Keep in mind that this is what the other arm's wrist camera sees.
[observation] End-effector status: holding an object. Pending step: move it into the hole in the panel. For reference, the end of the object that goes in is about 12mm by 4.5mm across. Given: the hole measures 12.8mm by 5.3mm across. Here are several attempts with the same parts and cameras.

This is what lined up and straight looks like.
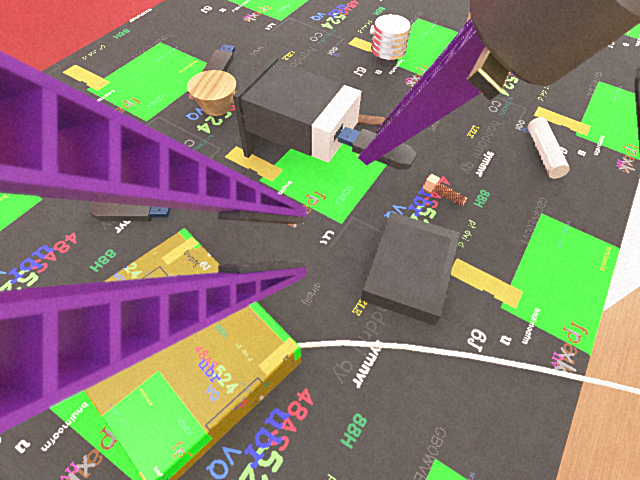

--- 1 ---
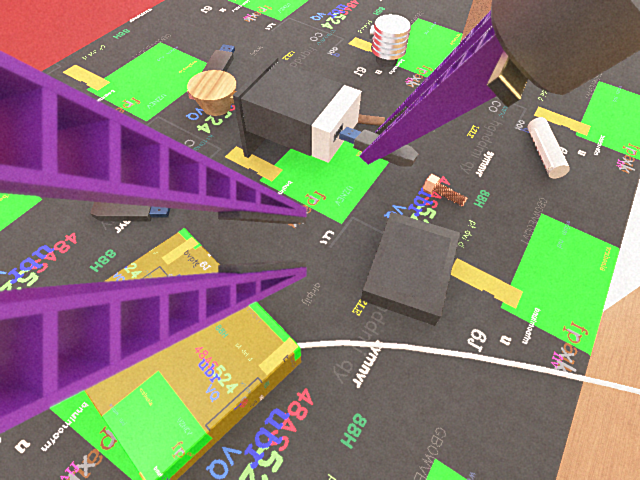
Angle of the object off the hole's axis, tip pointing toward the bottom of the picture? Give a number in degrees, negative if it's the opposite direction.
0

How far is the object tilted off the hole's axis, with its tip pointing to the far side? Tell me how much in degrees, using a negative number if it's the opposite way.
0

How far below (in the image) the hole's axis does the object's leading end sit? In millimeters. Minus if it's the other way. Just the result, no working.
-1

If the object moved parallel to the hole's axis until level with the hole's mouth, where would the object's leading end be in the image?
(338, 130)

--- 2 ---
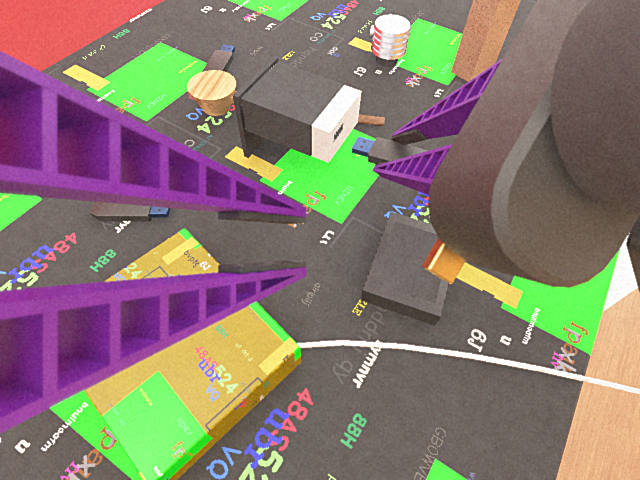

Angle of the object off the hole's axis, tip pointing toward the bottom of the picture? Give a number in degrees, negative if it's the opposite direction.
5

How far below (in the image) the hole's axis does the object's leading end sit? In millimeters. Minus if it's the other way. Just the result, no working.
3

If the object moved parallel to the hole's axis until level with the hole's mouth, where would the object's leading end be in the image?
(332, 135)

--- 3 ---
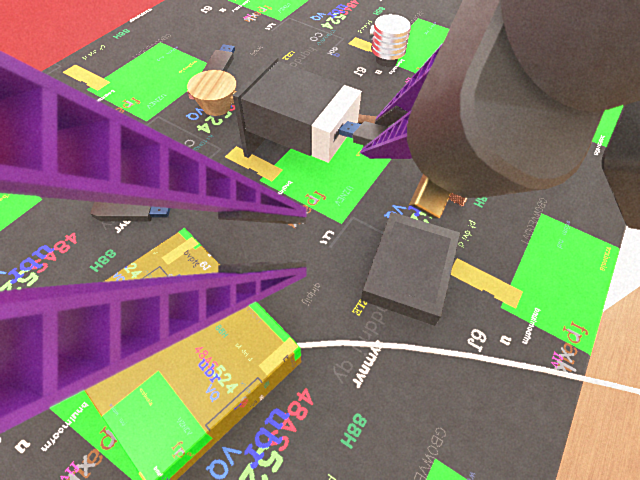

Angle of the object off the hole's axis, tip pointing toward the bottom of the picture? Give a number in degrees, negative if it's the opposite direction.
5

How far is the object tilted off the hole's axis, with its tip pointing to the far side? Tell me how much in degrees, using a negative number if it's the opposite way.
9

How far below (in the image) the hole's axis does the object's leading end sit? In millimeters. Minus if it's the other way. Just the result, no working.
-4

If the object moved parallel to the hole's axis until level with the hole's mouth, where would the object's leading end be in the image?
(342, 127)

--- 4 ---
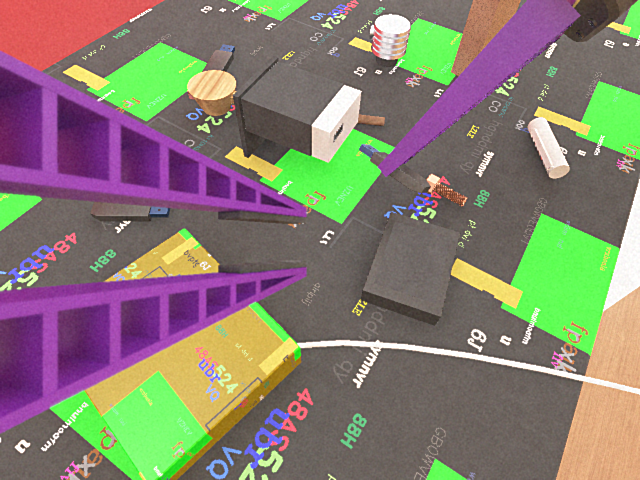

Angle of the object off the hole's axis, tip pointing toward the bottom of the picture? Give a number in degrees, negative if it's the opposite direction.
-12

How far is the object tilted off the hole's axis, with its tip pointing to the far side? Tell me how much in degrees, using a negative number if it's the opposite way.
13

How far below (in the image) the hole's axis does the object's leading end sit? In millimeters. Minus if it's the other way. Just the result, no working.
3

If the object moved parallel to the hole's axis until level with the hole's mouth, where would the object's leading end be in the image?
(337, 136)

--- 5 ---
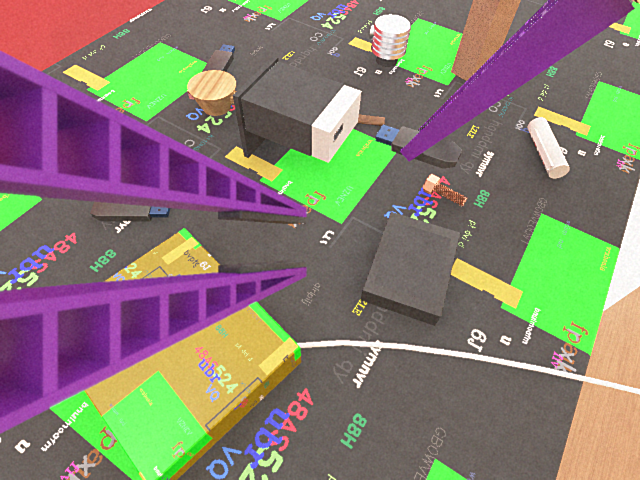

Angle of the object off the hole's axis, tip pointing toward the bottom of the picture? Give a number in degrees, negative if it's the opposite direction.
2

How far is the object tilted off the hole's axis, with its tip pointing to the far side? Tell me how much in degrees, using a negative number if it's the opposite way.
2

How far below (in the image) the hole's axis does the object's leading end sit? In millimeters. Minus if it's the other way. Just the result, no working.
-9

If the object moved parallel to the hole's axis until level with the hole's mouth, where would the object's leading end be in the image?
(339, 118)
